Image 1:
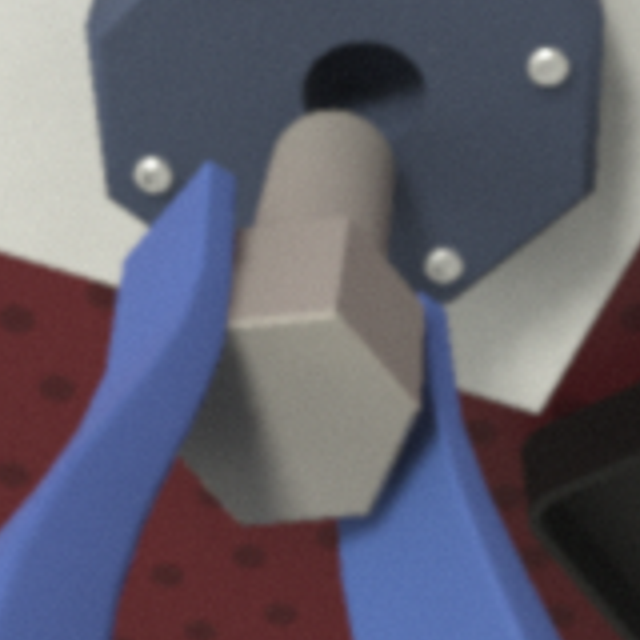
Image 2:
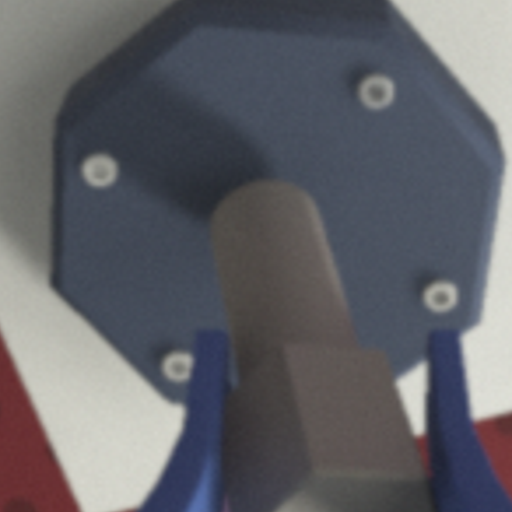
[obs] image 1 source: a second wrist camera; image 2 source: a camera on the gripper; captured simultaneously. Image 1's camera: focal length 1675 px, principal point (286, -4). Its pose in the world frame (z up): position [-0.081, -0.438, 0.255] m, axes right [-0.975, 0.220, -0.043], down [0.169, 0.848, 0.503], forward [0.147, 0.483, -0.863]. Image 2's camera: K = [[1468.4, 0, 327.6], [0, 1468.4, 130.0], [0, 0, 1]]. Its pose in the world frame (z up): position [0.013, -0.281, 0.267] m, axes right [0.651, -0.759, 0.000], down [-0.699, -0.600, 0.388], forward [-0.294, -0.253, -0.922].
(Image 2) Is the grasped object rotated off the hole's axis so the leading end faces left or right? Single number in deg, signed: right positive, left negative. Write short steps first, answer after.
Leading end at (264, 226)
30 mm back along its center line: (304, 382)
If it were straight, that would be at (253, 351)
The difference has a component of 53.3 px right
At about 9.24 px/mm, that's 53.3 / 9.24 = 5.8 mm
Its tail end leans asin(5.8 / 30) = 11° that way, so its leading end points left
Final answer: -11
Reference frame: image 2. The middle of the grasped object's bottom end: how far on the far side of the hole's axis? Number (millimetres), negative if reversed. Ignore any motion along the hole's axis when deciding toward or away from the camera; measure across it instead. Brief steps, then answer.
Image 2: leading end at (264, 226), hole at (277, 258)
Image 1: leading end at (333, 168), hole at (363, 94)
Let g be the gap along the axis, d the offset away from image 2's camera, and s the offset to the right in image 2
s ≈ -2.0 mm
In image 2 it looks -4.0 mm out along the axis: 0.47 g + 0.88 d + 0.01 s = -4.0
In image 1 it looks 8.4 mm out along the axis: 0.55 g - 0.61 d - 0.56 s = 8.4
Solving: g = 5.2 mm, d = -7.3 mm
Final answer: -7.3
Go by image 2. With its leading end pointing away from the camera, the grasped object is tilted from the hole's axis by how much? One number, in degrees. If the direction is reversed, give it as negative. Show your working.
If it were straight, the grasped object would be seen about 27° from end-on
It's seen about 36° from end-on
Its tail end leans 36 - 27 = 9° away from the camera, so its leading end points towards the camera
Final answer: -9
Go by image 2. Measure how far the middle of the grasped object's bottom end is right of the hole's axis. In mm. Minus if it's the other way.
-2.0
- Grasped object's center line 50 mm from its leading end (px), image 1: (291, 398)
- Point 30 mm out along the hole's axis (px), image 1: (362, 263)
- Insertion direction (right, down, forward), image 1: [0.04, -0.50, 0.86]
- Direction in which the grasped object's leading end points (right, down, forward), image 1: [0.10, -0.29, 0.95]
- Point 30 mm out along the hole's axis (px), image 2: (269, 383)
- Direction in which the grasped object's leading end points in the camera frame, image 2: [-0.18, -0.52, 0.84]
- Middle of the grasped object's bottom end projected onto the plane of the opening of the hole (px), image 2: (266, 208)
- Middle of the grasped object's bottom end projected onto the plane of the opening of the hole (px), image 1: (333, 141)
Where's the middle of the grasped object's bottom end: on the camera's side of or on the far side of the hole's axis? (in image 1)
Far side
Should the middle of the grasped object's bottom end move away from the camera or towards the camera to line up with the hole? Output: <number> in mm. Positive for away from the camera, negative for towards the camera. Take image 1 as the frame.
-6.7
